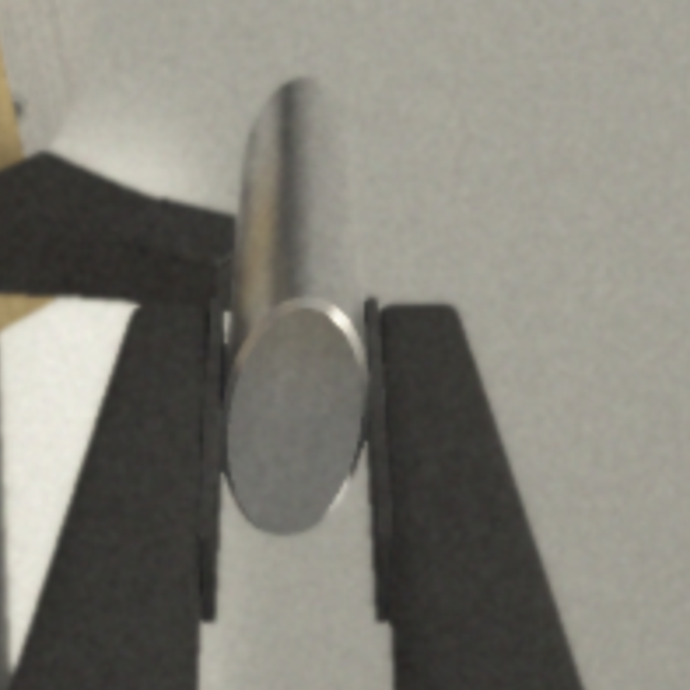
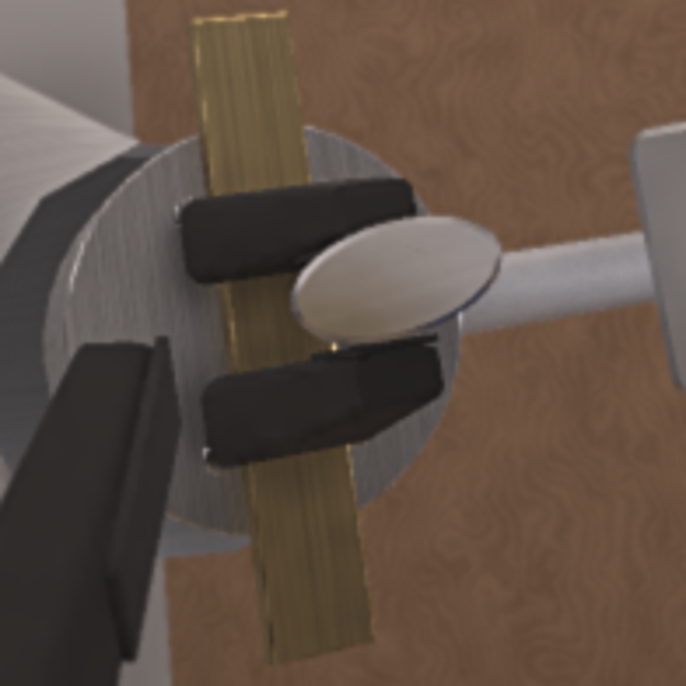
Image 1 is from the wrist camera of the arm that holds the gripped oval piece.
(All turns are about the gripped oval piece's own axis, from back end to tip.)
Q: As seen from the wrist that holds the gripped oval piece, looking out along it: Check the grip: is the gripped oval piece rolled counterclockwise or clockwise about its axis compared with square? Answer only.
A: clockwise
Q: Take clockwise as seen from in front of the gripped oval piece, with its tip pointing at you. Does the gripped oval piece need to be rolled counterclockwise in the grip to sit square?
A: no
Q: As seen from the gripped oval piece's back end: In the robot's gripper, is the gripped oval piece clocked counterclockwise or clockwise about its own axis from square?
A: clockwise
